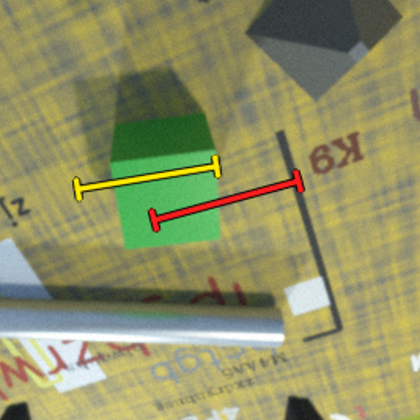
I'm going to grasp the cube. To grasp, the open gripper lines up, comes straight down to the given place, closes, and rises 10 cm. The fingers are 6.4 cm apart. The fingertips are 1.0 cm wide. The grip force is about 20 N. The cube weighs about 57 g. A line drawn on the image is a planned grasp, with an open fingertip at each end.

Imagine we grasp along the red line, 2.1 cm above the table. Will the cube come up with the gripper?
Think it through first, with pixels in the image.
Open fingertips: (154, 220) and (298, 181)
Way in: a finger hits the cube at (155, 245).
Answer: No
